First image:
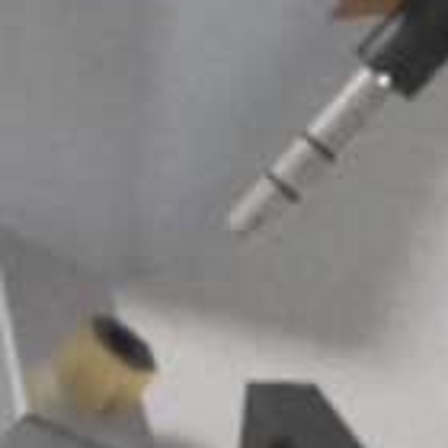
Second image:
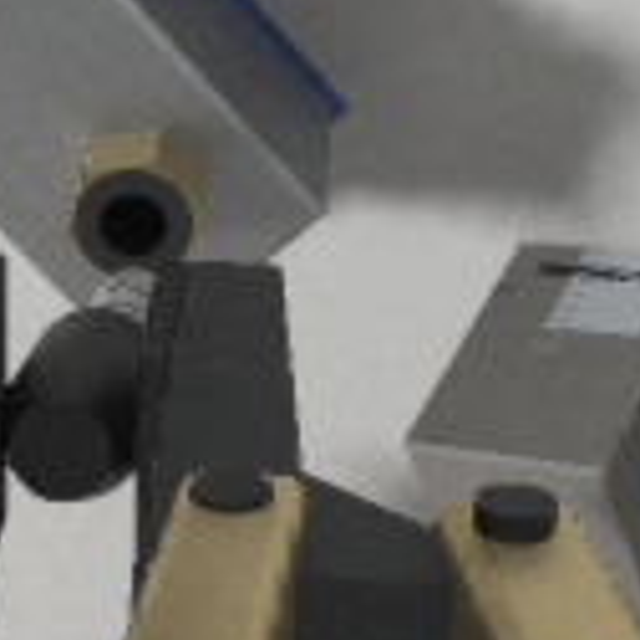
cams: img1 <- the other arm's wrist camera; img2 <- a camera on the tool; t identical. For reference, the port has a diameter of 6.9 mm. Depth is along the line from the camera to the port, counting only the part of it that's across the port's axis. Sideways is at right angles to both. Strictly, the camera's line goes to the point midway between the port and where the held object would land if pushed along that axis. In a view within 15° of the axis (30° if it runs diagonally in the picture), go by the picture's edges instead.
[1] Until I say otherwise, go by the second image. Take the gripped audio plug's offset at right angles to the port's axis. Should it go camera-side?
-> No.
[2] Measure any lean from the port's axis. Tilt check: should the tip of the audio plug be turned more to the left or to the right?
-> left
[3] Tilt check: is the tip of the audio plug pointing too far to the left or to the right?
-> right
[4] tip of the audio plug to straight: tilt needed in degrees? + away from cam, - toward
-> -14°
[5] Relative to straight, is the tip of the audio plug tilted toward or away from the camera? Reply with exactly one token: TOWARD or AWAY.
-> AWAY
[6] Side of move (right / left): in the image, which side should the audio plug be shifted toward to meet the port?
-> Left
